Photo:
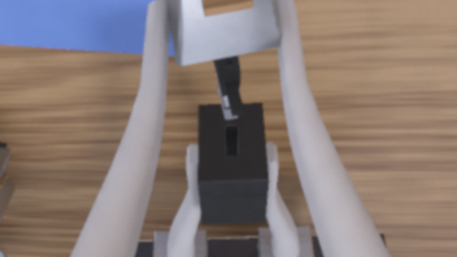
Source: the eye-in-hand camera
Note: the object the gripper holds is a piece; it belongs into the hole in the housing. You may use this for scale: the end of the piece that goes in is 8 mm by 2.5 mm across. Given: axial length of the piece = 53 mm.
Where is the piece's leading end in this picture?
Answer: [227, 102]
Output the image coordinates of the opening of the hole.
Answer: [231, 139]
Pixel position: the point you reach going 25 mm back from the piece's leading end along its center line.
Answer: [219, 13]
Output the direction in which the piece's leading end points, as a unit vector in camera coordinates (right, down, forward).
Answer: [0.05, 0.69, 0.72]
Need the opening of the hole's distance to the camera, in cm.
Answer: 14.4 cm
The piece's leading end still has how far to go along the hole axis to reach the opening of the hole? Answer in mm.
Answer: 30 mm
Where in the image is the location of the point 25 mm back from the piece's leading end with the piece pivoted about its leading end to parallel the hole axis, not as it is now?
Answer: [226, 14]
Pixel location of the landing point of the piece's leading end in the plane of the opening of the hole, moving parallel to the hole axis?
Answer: [229, 177]
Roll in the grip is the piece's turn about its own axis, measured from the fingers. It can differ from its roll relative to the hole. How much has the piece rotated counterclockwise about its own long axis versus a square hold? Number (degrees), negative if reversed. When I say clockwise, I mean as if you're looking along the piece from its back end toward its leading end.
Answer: +10
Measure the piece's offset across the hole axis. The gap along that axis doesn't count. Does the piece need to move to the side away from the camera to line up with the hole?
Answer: Yes
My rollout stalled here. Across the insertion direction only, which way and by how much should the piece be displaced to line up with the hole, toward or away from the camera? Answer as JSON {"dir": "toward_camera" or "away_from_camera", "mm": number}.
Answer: {"dir": "away_from_camera", "mm": 10}
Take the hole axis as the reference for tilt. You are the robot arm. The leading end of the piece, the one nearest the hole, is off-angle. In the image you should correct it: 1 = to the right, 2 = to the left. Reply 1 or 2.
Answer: 2
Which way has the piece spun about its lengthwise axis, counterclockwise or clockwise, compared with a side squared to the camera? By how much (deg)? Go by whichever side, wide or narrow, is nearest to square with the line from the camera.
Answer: counterclockwise, 8 degrees
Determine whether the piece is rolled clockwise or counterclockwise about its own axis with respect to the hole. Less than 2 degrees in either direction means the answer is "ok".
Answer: counterclockwise
